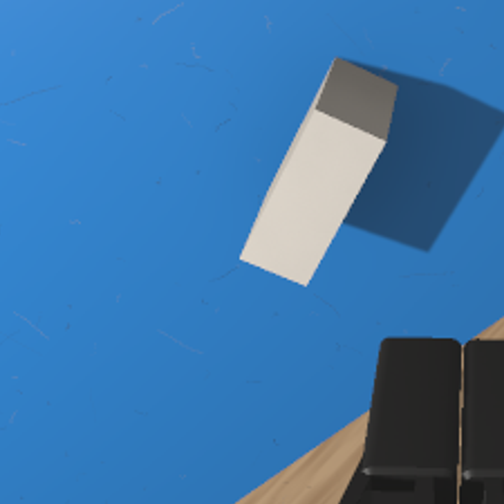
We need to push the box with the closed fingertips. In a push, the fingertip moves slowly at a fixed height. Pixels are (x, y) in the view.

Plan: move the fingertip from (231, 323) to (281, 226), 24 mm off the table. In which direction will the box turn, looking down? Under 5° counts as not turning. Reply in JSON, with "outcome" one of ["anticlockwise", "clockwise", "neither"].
{"outcome": "neither"}
